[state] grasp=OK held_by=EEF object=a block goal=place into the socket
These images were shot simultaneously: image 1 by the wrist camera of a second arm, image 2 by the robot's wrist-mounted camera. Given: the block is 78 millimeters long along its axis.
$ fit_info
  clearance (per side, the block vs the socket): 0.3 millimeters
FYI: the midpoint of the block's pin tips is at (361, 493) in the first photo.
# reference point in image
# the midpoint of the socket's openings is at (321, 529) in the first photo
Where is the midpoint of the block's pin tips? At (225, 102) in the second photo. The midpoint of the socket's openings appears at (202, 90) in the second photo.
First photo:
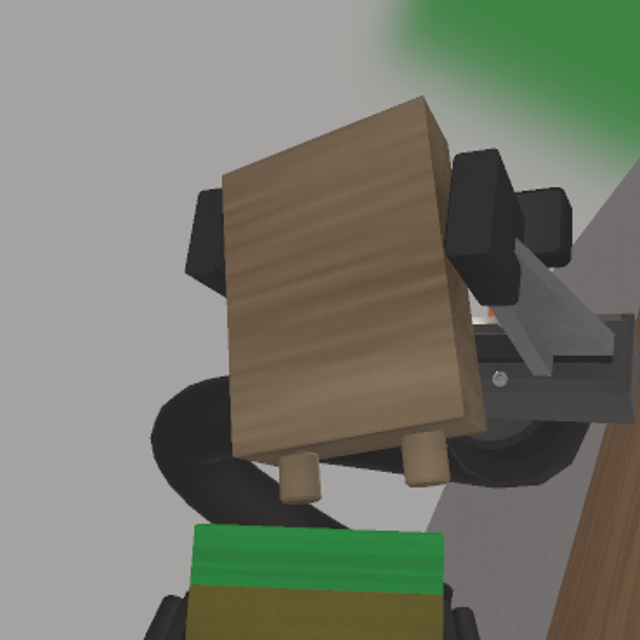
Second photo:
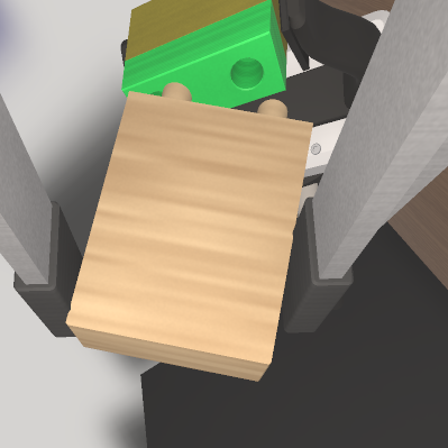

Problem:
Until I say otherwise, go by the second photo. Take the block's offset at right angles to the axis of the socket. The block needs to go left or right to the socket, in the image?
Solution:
Left
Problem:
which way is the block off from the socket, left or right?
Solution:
right
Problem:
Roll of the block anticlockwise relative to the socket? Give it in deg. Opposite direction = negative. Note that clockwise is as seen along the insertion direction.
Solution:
-25
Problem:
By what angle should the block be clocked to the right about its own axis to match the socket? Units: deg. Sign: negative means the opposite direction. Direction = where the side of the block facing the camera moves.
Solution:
-25
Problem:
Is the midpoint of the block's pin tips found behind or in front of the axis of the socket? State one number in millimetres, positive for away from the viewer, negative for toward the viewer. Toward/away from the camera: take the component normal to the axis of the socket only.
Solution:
-3.6
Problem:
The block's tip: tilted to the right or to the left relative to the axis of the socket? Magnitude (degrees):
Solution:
7 degrees right
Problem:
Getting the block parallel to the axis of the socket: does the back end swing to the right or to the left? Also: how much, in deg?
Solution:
7 degrees right
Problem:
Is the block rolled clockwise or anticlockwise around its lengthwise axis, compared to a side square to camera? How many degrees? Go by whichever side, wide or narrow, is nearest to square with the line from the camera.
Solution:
6 degrees anticlockwise
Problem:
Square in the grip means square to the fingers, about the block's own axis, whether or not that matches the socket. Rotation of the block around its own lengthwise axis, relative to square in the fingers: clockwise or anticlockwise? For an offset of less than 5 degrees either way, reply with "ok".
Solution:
ok
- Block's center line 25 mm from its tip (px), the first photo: (351, 375)
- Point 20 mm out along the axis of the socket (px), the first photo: (325, 430)
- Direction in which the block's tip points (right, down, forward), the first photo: [0.08, 0.97, -0.24]
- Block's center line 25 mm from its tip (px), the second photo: (208, 177)
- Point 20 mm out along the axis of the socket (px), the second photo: (197, 148)
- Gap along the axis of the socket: 7.3 mm
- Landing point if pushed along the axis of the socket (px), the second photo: (226, 81)
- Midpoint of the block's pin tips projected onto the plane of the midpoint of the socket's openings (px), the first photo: (360, 530)
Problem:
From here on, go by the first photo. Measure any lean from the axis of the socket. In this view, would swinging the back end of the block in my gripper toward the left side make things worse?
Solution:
Yes
